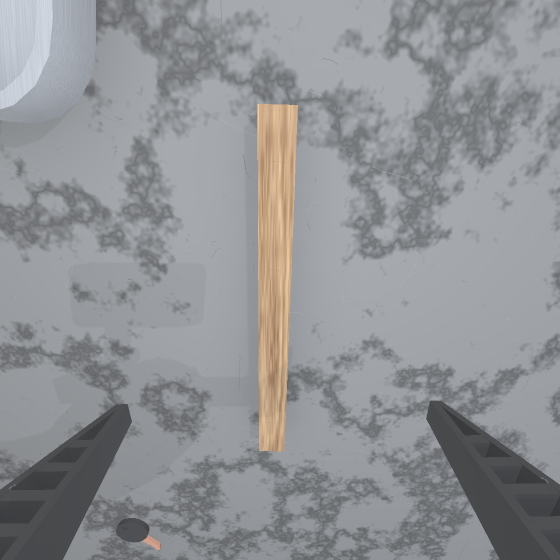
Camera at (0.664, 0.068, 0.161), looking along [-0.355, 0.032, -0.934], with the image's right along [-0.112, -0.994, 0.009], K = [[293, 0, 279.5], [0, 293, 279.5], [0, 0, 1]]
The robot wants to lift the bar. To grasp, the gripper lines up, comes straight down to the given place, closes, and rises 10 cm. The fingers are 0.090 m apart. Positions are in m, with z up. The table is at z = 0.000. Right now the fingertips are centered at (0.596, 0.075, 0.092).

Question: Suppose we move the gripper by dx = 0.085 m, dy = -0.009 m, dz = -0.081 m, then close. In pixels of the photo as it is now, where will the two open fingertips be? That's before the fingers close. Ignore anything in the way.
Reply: (177, 129) and (374, 128)

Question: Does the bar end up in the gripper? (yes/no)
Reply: yes
